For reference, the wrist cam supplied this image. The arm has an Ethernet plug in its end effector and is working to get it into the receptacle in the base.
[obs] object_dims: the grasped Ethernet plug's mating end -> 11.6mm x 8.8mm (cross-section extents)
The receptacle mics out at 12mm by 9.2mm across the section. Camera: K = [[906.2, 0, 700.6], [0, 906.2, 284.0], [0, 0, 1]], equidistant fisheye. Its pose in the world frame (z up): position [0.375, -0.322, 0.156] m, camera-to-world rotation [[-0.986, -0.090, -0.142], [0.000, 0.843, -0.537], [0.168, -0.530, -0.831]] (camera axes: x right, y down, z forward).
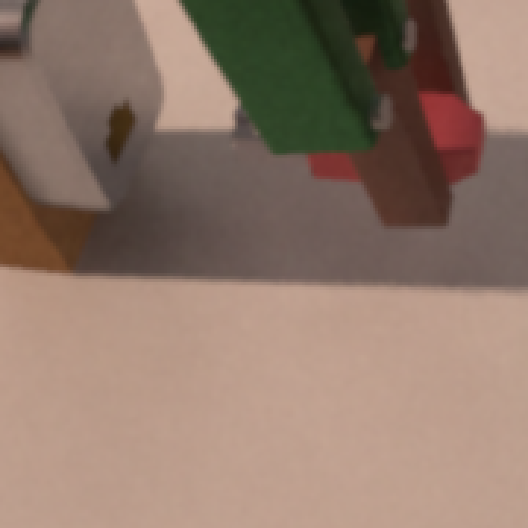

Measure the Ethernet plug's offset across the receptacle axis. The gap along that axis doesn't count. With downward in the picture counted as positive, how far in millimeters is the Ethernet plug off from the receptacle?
-2.4 mm
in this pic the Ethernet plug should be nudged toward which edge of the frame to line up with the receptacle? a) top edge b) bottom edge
b
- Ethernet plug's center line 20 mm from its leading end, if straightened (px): (343, 133)
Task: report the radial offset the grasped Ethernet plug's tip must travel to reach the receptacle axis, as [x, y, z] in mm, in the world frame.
[0.0, 0.2, -3.4]
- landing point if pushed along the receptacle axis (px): (115, 119)
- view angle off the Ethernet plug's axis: 68.3 deg
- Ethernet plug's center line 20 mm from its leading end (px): (343, 133)
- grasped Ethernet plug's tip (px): (242, 126)
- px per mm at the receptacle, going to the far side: 2.4
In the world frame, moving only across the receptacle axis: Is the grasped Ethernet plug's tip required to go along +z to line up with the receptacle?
no
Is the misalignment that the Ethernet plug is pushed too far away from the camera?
No
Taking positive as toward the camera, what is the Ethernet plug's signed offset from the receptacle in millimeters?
+2.5 mm
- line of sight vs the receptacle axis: 60.8 deg
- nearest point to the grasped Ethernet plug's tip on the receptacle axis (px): (246, 139)
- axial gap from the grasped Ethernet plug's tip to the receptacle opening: 27.8 mm
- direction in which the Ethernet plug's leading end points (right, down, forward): [-0.99, -0.09, -0.14]
